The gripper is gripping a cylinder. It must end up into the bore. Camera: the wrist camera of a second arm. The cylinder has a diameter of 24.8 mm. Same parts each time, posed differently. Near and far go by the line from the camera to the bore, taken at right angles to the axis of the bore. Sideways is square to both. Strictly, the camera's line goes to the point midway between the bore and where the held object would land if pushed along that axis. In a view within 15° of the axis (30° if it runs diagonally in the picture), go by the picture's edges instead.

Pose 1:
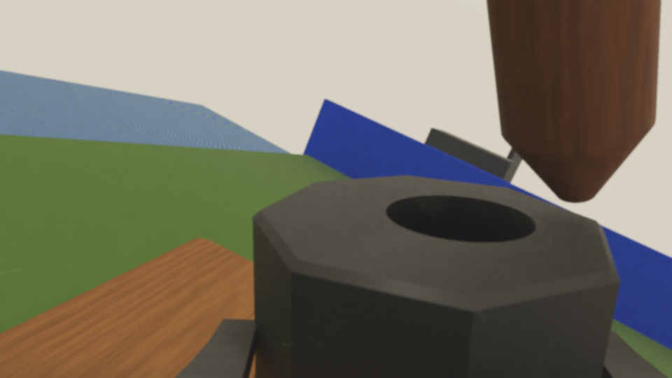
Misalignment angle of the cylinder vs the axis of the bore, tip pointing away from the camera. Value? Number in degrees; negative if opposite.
17
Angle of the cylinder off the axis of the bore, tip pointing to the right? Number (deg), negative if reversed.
11

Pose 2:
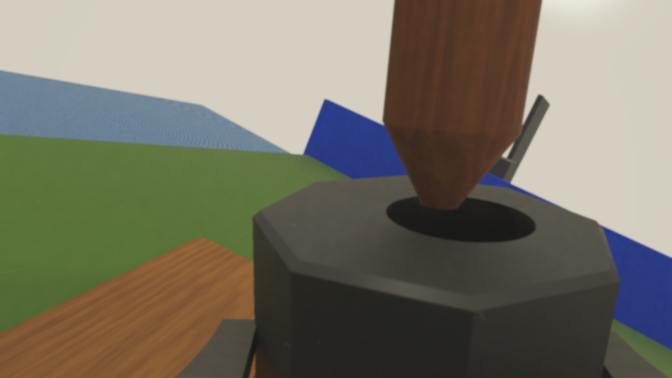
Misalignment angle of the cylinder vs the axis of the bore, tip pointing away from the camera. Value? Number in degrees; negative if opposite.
-4
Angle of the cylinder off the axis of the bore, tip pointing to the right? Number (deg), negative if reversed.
-2

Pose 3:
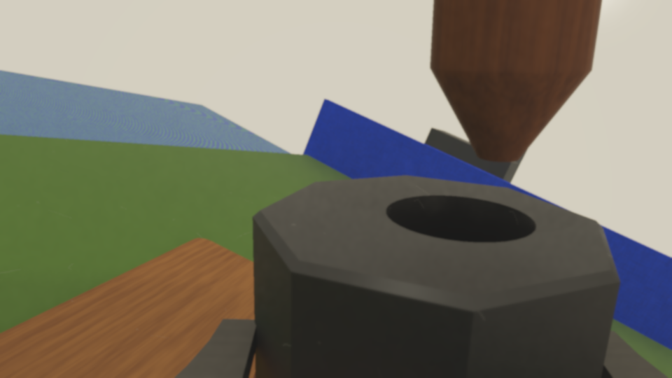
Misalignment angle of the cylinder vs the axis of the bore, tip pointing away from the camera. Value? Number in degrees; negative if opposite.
2
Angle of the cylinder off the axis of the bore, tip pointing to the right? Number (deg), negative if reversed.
1

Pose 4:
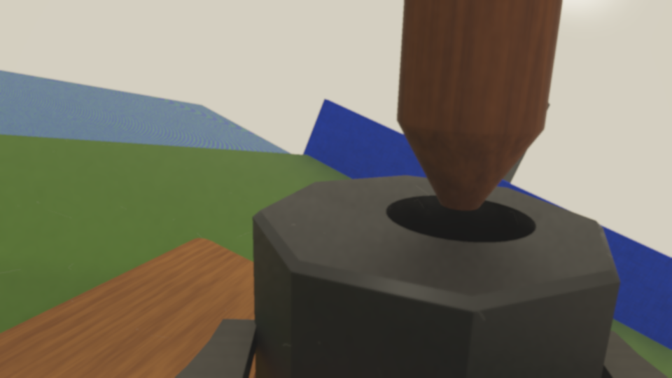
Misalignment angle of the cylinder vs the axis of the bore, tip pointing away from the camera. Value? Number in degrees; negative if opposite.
0
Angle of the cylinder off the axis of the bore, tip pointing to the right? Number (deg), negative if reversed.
0

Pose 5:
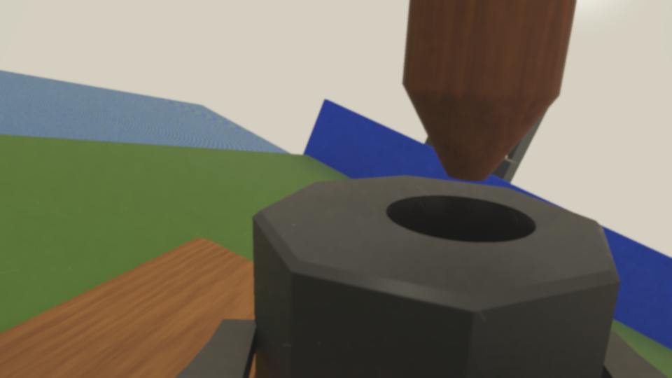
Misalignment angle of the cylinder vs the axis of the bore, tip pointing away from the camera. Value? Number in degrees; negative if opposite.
1
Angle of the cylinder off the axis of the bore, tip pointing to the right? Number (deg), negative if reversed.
-2

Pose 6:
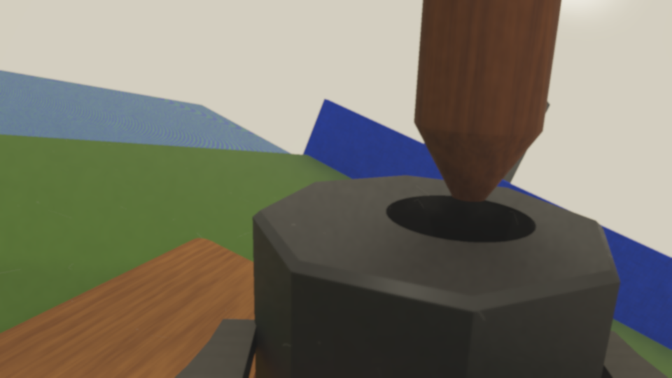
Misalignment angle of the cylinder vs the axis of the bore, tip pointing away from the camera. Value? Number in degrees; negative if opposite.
0
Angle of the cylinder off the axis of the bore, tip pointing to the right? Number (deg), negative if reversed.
0

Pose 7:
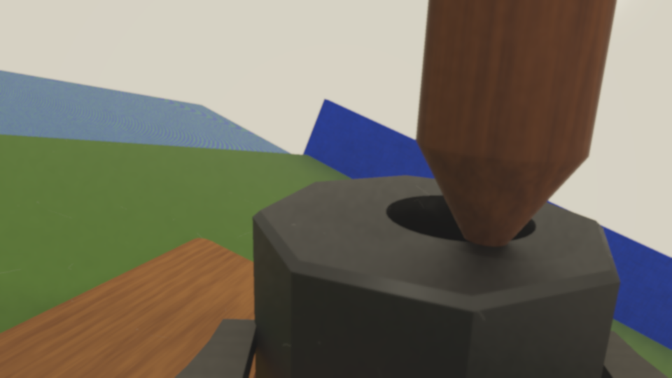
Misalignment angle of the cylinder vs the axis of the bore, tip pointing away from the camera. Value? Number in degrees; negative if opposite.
-2
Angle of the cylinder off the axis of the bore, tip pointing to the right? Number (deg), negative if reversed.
-1
